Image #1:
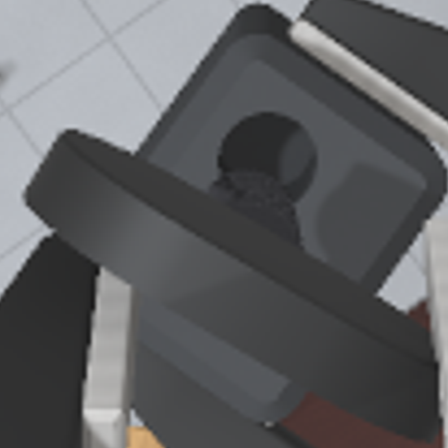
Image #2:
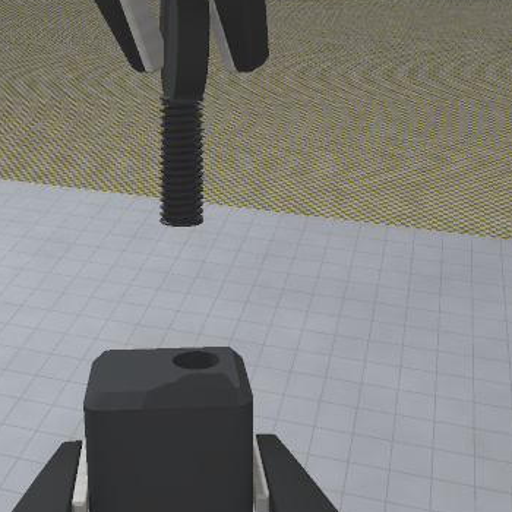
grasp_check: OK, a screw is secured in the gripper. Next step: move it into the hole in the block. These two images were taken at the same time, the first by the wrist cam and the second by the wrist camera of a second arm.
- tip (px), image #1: [245, 219]
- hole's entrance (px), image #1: [267, 161]
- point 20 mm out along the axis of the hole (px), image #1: [268, 190]
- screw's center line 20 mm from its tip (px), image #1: [247, 255]
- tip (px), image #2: [181, 222]
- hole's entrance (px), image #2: [196, 360]
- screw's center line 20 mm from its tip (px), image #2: [181, 107]
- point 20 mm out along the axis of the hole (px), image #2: [194, 255]
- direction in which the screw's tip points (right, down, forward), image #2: [-0.01, 0.97, 0.26]
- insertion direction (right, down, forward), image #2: [0.01, 0.97, 0.26]
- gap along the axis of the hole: 25.9 mm
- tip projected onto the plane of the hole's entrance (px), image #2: [184, 359]
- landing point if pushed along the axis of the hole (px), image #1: [247, 177]
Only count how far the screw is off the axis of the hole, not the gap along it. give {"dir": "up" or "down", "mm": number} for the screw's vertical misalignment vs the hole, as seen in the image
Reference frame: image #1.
{"dir": "down", "mm": 1.4}
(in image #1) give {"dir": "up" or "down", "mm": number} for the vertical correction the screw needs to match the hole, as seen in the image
{"dir": "up", "mm": 1.4}
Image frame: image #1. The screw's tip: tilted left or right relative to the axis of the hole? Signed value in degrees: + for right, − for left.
-1
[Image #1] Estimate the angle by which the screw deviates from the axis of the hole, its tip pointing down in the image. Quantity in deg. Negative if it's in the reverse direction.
1
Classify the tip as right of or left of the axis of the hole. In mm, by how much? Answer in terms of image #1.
1.8 mm left
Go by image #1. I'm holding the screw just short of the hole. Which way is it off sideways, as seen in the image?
Left.
